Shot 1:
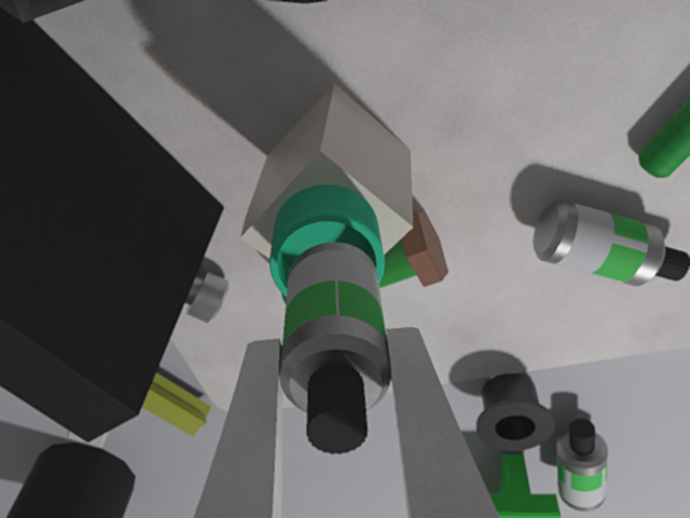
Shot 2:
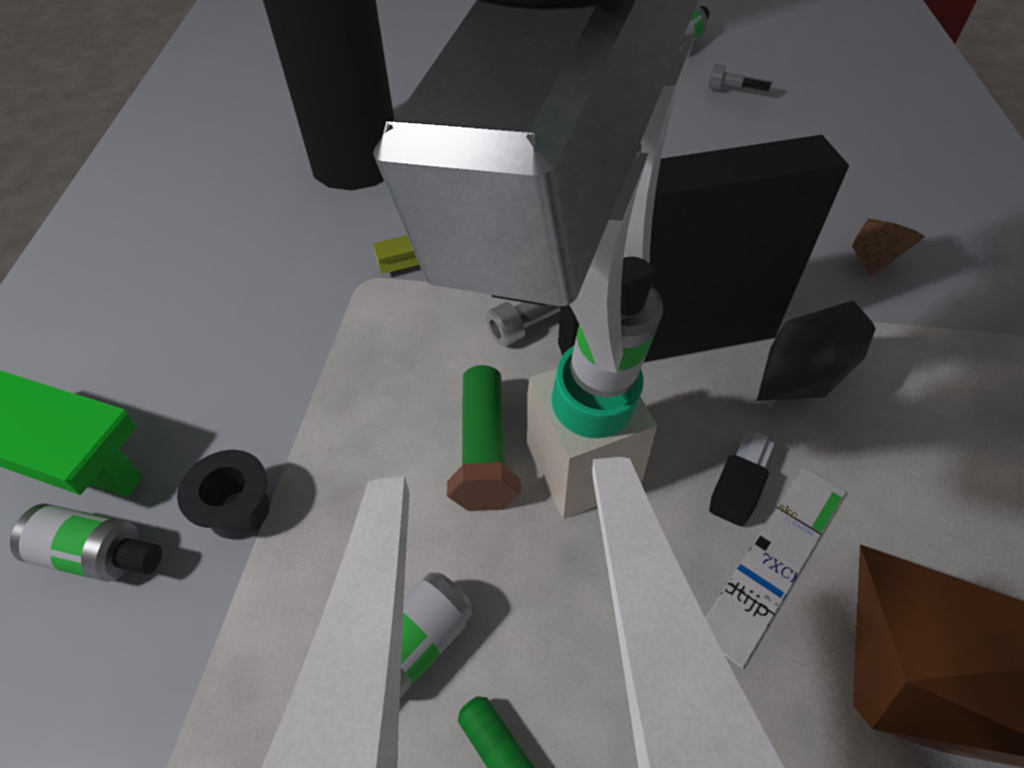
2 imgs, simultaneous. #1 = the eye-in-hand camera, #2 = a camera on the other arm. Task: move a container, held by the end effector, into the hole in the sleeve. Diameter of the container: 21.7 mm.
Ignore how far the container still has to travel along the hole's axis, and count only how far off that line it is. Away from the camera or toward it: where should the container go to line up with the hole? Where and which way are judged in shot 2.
Away from it
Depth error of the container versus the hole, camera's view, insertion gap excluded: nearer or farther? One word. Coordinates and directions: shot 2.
nearer
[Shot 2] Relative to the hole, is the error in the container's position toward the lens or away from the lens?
Toward the lens
